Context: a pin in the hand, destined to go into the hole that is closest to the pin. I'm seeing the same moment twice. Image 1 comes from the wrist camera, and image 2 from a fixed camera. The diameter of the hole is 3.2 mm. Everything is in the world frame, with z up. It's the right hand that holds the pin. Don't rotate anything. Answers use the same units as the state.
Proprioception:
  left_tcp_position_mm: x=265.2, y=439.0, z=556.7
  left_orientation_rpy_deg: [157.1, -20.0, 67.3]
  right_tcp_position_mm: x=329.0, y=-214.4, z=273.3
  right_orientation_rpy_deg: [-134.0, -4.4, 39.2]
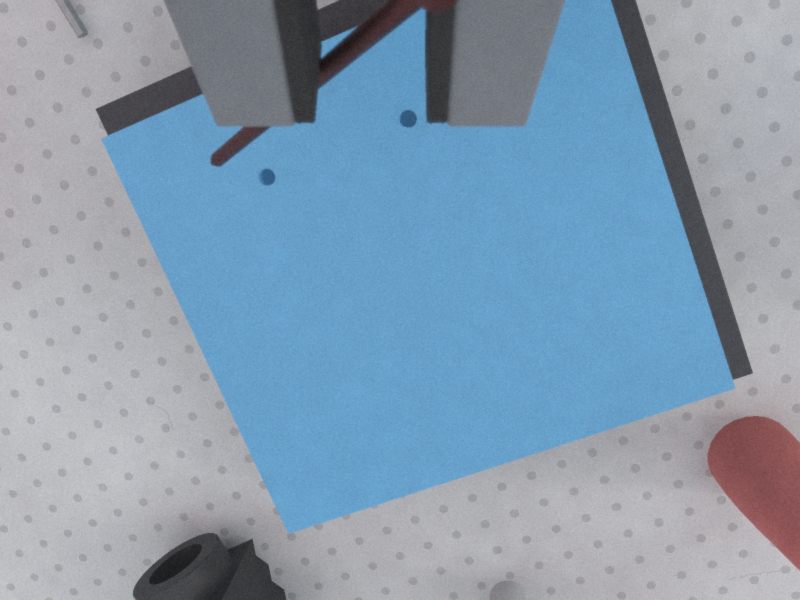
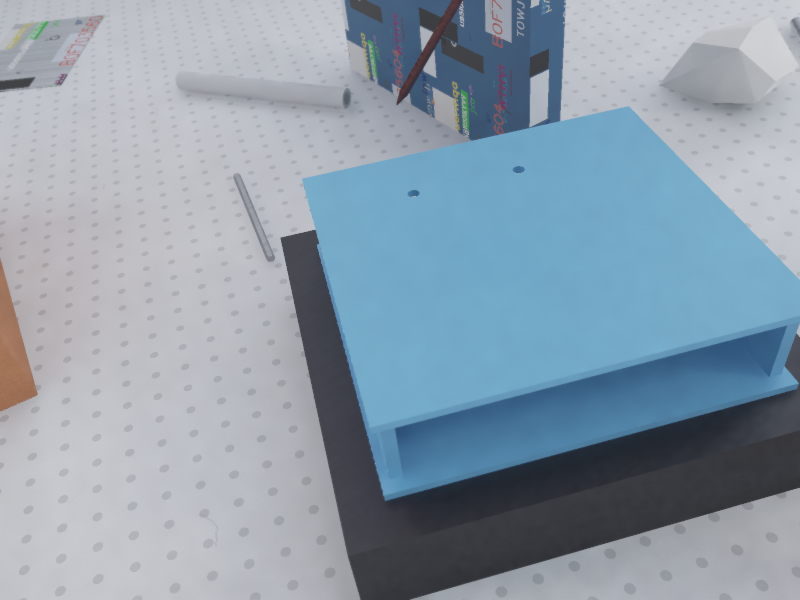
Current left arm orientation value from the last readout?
[157.1, -20.0, 67.3]

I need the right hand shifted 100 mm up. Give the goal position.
x=329.0, y=-214.4, z=373.3
